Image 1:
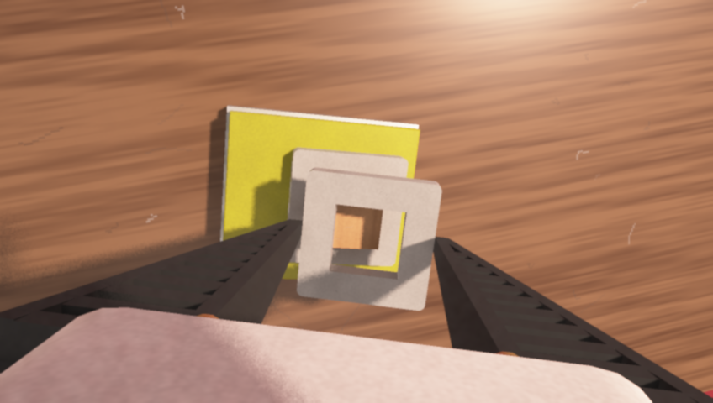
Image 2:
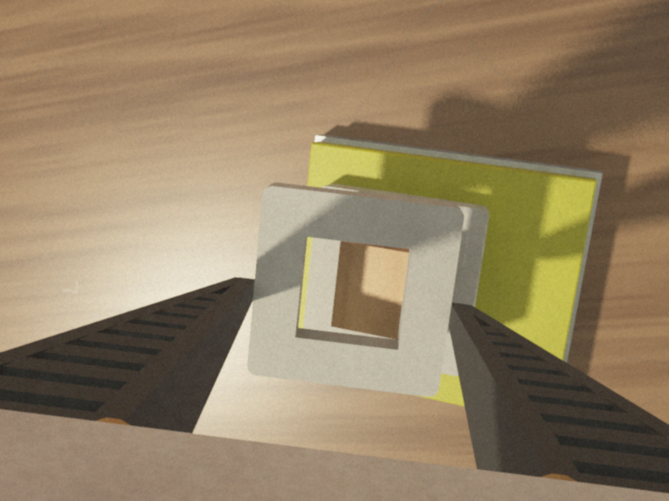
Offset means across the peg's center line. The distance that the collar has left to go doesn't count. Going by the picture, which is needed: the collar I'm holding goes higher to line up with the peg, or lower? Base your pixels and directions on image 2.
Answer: lower
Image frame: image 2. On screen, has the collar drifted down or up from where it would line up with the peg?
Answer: Up
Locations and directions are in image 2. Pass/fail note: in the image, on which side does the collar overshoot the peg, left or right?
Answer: Left
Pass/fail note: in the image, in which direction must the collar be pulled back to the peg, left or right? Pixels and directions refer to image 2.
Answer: Right
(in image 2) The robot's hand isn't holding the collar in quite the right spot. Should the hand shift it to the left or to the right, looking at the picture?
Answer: It should shift it to the right.
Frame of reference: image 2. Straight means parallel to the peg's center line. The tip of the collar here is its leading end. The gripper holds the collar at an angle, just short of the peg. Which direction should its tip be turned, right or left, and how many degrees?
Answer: Right, 13.4 degrees
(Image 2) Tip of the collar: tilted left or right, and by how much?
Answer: Left by 13.4°
